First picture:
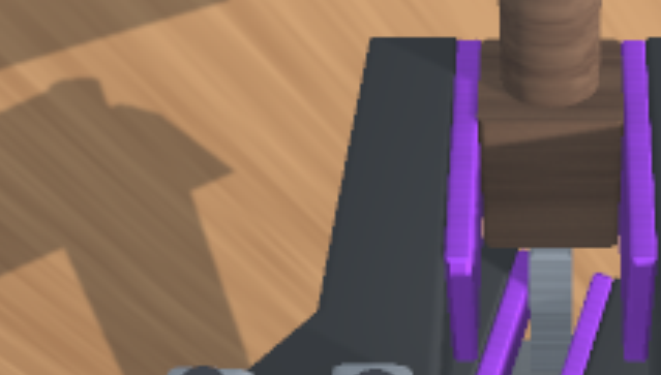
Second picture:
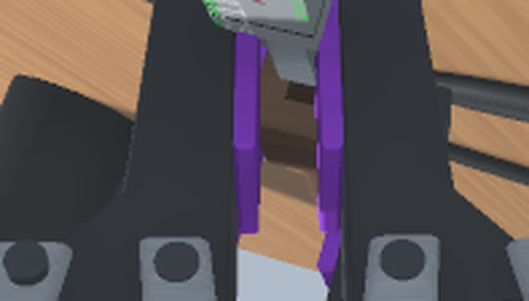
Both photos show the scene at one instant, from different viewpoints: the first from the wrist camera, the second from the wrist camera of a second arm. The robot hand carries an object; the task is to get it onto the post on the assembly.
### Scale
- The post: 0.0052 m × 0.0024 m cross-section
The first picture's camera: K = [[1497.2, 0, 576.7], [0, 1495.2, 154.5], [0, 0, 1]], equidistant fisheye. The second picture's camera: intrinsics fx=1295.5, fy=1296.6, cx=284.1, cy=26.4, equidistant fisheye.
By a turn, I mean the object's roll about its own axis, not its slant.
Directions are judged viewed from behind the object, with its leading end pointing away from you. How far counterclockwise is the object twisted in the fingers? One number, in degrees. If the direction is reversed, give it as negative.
0

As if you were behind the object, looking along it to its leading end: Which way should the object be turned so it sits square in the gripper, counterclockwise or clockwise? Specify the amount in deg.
0°

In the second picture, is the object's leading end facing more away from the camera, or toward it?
Toward
